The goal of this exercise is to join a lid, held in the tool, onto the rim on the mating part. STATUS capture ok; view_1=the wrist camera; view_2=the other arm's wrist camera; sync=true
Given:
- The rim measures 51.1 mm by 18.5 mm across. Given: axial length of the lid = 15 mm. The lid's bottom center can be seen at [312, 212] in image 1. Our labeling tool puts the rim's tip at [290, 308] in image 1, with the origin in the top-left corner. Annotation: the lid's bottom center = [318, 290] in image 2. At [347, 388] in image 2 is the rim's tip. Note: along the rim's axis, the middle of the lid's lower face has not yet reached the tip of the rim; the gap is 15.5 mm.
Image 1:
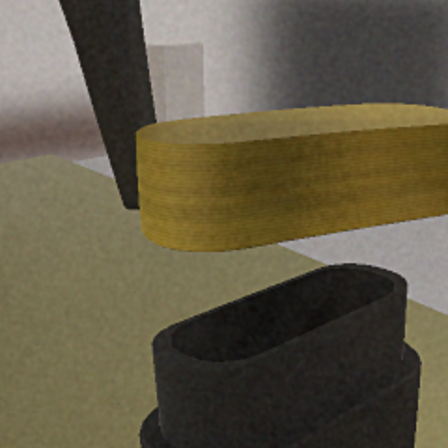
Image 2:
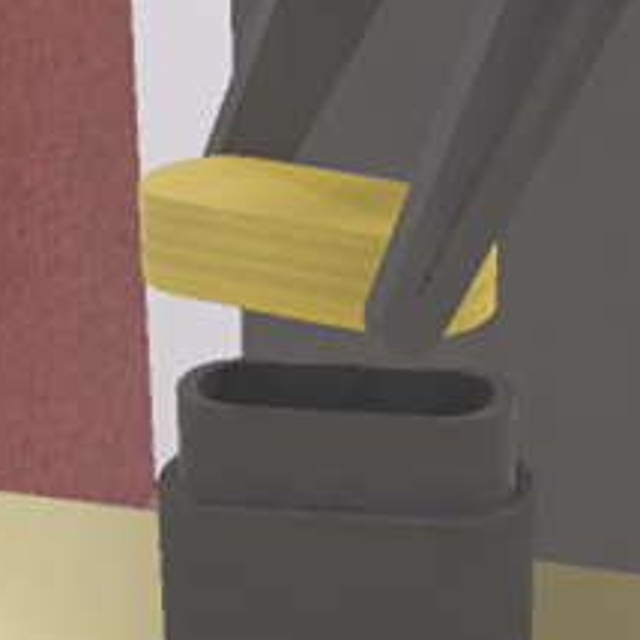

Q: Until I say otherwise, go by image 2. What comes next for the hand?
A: Turn the lid 18° counterclockwise, as seen from its top. Move the lid 4.1 mm right and 1.6 mm toward the camera. Then push it straight on.

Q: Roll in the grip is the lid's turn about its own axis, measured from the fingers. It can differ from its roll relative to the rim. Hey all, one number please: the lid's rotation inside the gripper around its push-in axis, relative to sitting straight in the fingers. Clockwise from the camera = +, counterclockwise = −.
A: -31°

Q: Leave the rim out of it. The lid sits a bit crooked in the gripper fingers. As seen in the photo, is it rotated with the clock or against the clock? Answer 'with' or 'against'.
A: against

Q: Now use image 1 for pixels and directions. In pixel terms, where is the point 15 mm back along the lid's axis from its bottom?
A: [313, 119]

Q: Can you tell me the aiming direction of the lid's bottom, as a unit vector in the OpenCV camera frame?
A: [-0.02, 0.90, 0.43]

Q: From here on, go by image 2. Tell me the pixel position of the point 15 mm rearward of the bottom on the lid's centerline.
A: [316, 195]

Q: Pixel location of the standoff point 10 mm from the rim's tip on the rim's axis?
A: [346, 327]

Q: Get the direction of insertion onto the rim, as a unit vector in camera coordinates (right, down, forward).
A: [-0.05, 0.95, 0.32]

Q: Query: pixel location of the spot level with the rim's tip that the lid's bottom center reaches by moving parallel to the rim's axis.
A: [319, 384]

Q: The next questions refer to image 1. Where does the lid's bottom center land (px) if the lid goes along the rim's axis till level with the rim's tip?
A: [311, 302]

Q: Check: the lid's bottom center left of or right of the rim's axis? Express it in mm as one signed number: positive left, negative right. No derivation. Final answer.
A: -3.4
